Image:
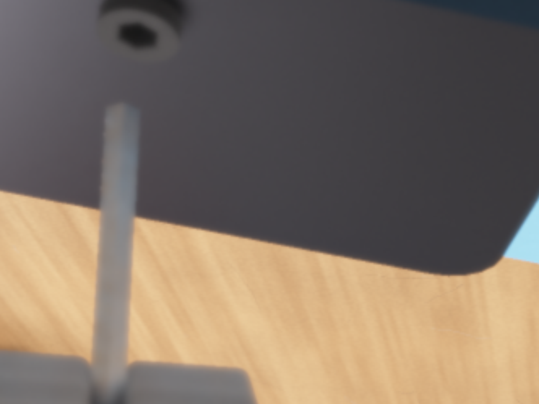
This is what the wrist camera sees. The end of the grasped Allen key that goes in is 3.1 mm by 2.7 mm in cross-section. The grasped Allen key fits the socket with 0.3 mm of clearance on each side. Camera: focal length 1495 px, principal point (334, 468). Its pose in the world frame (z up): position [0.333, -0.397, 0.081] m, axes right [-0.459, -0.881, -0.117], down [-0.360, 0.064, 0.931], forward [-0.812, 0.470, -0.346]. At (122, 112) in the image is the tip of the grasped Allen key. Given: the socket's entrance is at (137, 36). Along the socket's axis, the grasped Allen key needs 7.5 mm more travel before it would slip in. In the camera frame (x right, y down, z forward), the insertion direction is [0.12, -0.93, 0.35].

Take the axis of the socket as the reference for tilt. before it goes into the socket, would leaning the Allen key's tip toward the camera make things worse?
no
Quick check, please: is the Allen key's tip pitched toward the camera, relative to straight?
No
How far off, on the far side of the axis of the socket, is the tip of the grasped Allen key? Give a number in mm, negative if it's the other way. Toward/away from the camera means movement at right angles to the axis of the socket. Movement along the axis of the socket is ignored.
0
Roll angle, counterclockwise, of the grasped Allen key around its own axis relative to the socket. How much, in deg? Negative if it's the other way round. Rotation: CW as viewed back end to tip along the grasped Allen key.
0
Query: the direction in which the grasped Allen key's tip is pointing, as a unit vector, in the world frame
[0.02, 0.13, -0.99]
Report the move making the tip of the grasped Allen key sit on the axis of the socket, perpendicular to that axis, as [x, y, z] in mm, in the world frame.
[0.1, -0.1, 0.0]
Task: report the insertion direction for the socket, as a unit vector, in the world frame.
[0.00, 0.00, -1.00]
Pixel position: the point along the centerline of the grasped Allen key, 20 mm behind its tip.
(111, 324)
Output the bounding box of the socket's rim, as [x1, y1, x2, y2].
[118, 23, 157, 49]
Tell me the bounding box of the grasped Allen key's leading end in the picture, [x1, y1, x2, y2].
[106, 101, 139, 123]
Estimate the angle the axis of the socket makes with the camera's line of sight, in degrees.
55 degrees
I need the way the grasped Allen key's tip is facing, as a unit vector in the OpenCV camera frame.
[-0.01, -0.92, 0.39]
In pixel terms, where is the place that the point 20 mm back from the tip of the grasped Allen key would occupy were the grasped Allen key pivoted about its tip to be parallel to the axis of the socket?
(80, 328)
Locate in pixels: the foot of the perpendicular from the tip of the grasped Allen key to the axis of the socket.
(123, 111)
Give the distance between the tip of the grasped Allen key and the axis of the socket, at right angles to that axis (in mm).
0 mm
